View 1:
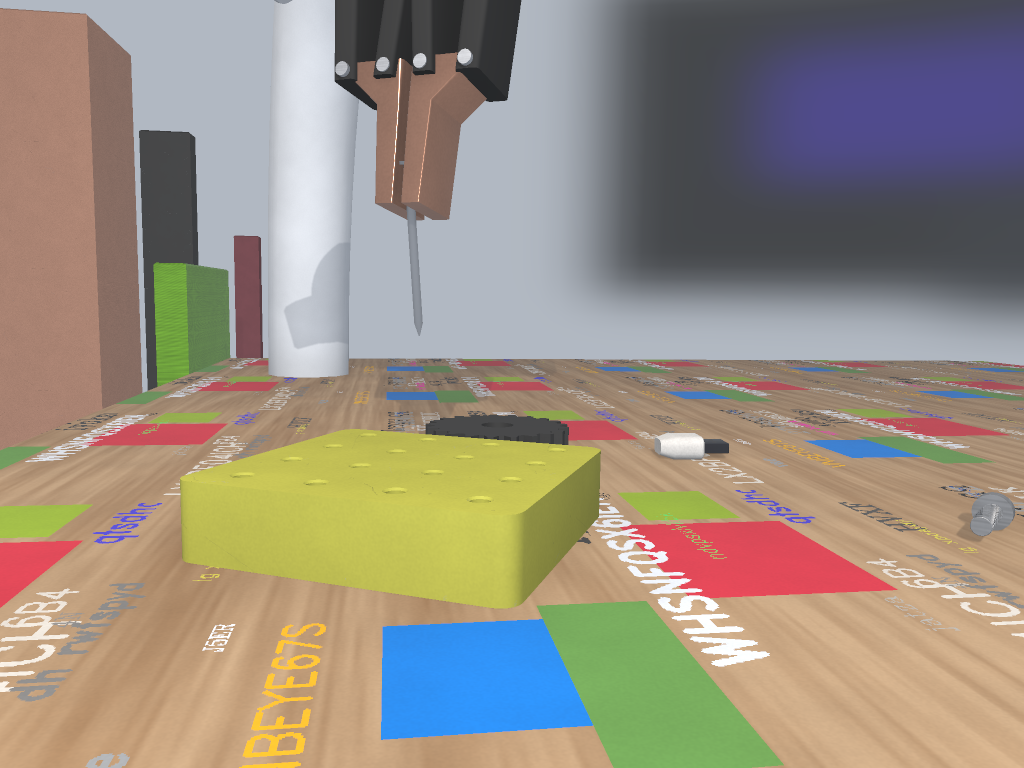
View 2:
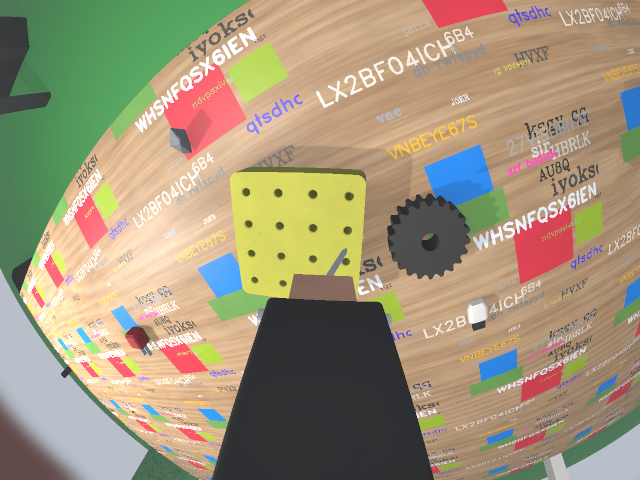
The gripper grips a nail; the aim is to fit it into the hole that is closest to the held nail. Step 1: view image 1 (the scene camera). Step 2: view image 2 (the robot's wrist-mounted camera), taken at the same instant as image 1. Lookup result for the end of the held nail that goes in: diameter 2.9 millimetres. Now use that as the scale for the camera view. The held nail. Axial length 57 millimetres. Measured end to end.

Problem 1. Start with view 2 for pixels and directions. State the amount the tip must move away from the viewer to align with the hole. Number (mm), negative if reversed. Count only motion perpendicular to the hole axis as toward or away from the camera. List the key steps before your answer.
View 2: tip at (346,248), hole at (348,230)
View 1: tip at (419,335), hole at (427,439)
Let g be the gap along the axis, d the offset away from view 2's camera, and s the offset to the right in view 2
s ≈ 1.0 mm
In view 2 it looks 9.2 mm out along the axis: 0.37 g + 0.93 d - 0.01 s = 9.2
In view 1 it looks 35.2 mm out along the axis: 0.98 g - 0.09 d + 0.15 s = 35.2
Solving: g = 35.4 mm, d = -4.2 mm
Answer: 4.2
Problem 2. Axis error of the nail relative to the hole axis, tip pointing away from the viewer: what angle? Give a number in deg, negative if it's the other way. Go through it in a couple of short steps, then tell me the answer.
Tip at (346,248)
20 mm back along its center line: (335,266)
If it were straight, that would be at (343,266)
The difference has a component of 1.3 px away from the viewer
At about 1.9 px/mm, that's 1.3 / 1.9 = 0.7 mm
Its back end leans asin(0.7 / 20) = 2° that way, so its tip points toward the viewer
Answer: -2
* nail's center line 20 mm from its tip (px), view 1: (415,277)
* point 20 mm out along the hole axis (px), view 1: (428,381)
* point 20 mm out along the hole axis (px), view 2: (345,243)
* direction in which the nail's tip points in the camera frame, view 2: [0.34, -0.39, 0.86]
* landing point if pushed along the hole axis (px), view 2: (350,225)
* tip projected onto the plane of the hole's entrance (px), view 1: (418,438)
